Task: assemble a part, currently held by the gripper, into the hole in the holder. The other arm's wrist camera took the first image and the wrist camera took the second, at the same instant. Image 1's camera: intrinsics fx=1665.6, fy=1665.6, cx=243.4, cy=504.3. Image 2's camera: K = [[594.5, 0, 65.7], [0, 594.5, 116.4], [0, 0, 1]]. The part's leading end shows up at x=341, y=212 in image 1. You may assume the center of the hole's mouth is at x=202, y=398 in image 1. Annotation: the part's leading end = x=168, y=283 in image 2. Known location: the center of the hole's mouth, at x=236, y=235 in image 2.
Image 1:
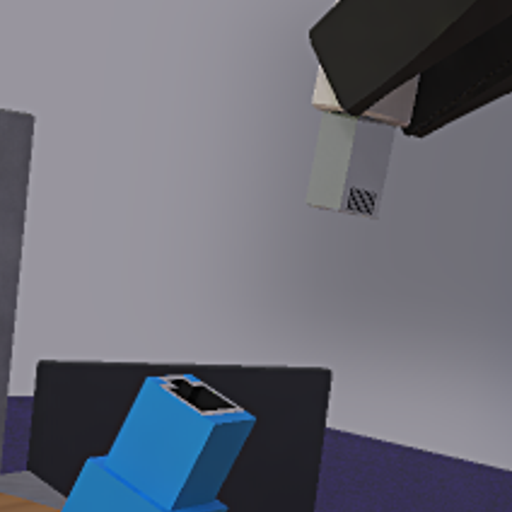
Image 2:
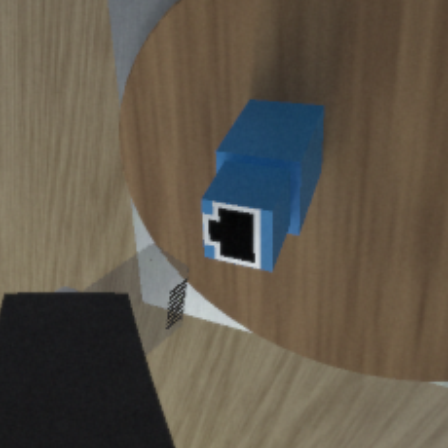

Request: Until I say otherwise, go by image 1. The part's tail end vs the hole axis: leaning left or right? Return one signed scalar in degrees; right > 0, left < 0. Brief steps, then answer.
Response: Tip at x=341, y=212
10 mm back along its center line: x=354, y=149
If it were straight, that would be at x=371, y=155
The difference has a component of 18.0 px left
At about 6.33 px/mm, that's 18.0 / 6.33 = 2.8 mm
Its tail end leans asin(2.8 / 10) = 16° that way, so its tip points right
Answer: -16
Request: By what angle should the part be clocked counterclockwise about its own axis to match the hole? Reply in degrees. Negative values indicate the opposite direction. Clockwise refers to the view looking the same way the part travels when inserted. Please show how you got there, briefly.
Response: Across its tip, its midline runs from x=318, y=208 to x=364, y=216
Matched to the hole, that would run from x=316, y=207 to x=366, y=216
So it's rolled about 9° clockwise
Answer: 9
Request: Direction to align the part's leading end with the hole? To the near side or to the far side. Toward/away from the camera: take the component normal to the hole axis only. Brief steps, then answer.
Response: Image 1: tip at x=341, y=212, hole at x=202, y=398
Image 2: tip at x=168, y=283, hole at x=236, y=235
Let g be the gap along the axis, d the offset away from image 1's camera, and s the offset to the right in image 1
s ≈ 6.0 mm
In image 1 it looks 36.5 mm out along the axis: 0.96 g + 0.28 d = 36.5
In image 2 it looks 10.7 mm out along the axis: 0.64 g - 0.55 d - 0.53 s = 10.7
Solving: g = 33.9 mm, d = 14.2 mm
Answer: near side
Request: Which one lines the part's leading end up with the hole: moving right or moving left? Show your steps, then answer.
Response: Tip at x=341, y=212, hole at x=202, y=398
Gap along the axis ≈ 33.9 mm
Pushed straight in, it lands at x=246, y=394
Its miss has a component of 37.0 px right
Scale that way ≈ 6.18 px/mm
Offset = 37.0 / 6.18 = 6.0 mm
Answer: left
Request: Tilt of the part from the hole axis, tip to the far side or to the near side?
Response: near side
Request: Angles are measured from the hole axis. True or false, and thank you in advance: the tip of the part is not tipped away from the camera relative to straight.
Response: True
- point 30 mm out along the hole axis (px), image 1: x=289, y=229
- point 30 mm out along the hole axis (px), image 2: x=184, y=343
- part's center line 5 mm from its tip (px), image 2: x=145, y=301
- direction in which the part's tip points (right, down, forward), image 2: [0.75, -0.34, 0.56]
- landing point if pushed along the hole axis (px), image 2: x=234, y=168
